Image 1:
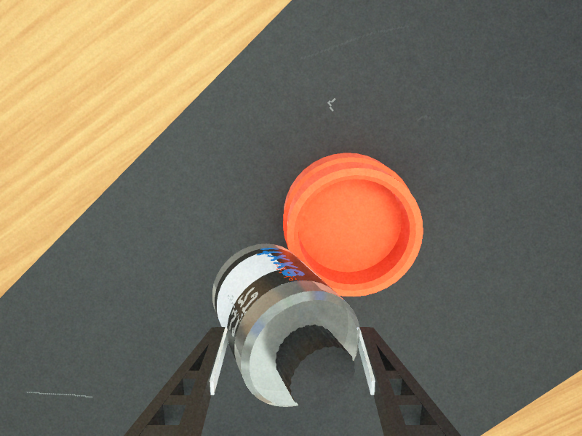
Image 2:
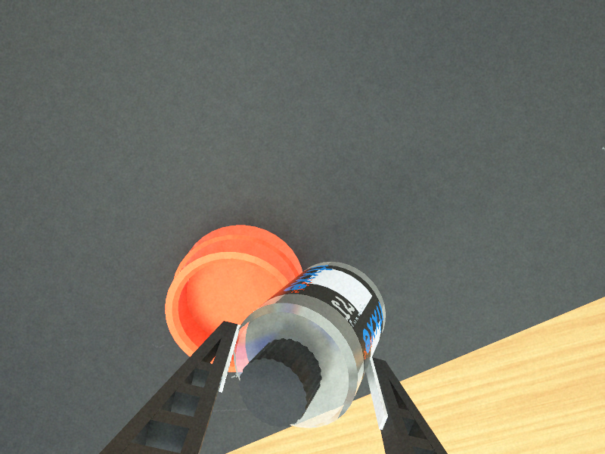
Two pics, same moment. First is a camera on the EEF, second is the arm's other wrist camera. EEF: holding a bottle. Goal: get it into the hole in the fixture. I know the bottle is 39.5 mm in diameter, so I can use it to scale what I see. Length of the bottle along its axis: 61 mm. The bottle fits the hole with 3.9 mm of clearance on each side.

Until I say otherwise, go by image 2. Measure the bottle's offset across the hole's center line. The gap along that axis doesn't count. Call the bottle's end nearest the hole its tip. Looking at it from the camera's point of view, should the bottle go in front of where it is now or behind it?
behind

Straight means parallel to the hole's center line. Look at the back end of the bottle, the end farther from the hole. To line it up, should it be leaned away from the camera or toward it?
Away

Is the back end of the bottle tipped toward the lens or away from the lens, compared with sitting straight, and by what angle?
Toward the lens, 3°

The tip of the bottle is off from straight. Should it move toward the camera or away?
toward

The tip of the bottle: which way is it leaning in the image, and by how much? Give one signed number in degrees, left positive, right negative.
-21°

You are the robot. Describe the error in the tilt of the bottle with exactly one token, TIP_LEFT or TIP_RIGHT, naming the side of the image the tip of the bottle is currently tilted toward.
TIP_RIGHT

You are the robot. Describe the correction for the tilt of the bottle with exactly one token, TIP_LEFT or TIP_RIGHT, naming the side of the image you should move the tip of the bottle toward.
TIP_LEFT

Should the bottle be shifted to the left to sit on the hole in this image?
Yes

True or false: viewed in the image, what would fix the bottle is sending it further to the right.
False

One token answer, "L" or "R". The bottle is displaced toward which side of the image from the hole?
R
